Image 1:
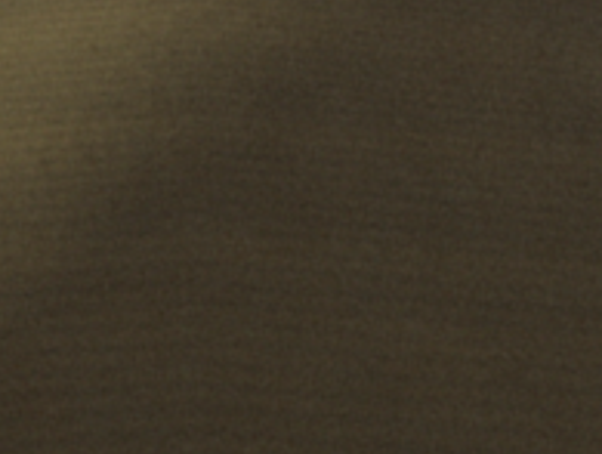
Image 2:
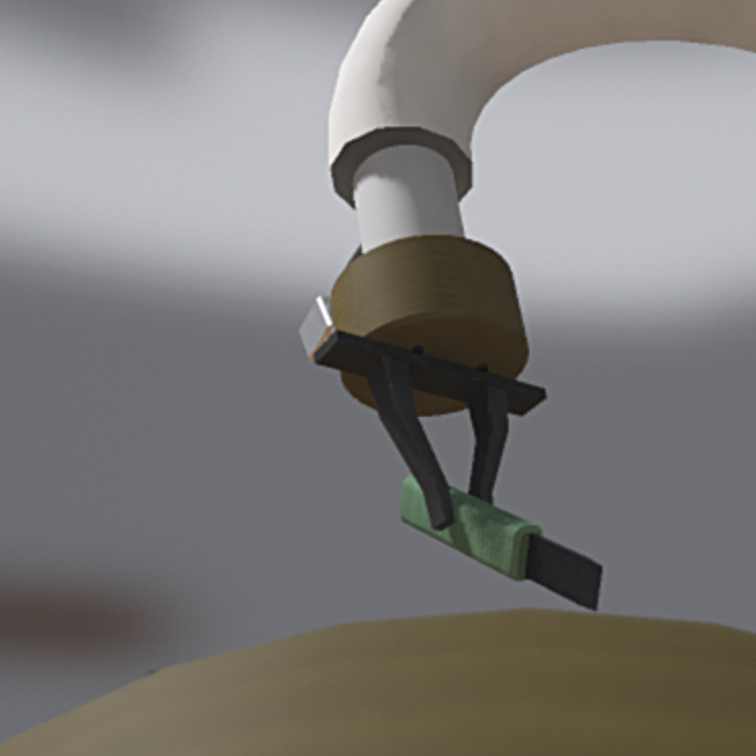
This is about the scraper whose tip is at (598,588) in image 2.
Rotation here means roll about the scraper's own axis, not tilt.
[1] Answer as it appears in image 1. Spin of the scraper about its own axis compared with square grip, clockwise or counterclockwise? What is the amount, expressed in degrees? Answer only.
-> Clockwise, 12 degrees
